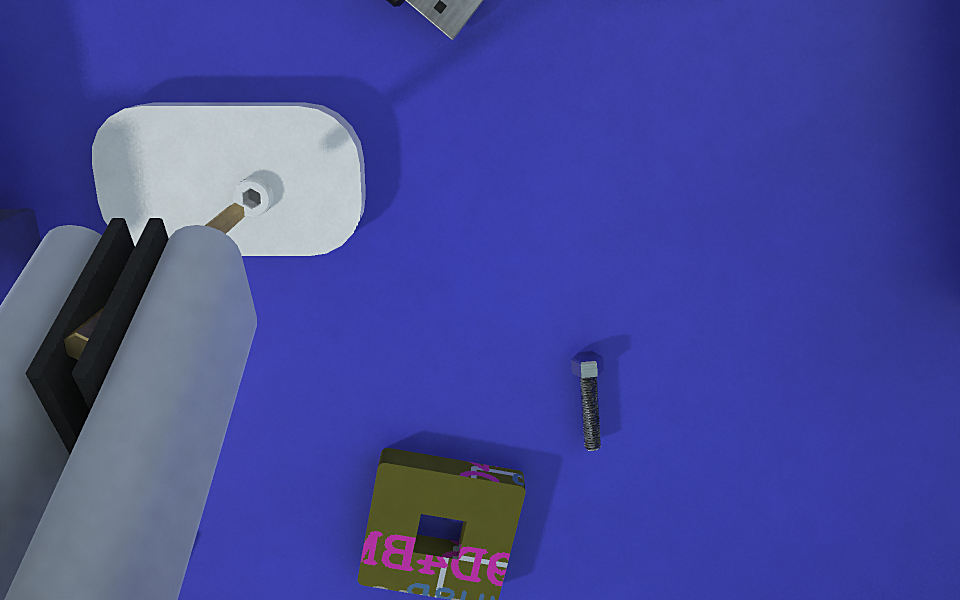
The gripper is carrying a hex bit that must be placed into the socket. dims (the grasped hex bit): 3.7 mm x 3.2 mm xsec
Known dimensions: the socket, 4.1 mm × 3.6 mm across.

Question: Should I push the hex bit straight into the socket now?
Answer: Yes. It's lined up and straight, so slide it straight in.
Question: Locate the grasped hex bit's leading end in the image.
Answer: (236, 211)
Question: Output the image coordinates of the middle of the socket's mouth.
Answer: (251, 198)
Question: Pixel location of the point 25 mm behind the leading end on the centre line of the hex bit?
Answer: (193, 248)
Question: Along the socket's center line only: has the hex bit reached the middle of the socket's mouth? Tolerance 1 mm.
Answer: no
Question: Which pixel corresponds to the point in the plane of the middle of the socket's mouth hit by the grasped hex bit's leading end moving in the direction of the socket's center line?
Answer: (251, 198)
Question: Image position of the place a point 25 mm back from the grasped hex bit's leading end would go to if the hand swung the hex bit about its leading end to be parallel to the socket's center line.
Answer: (193, 248)
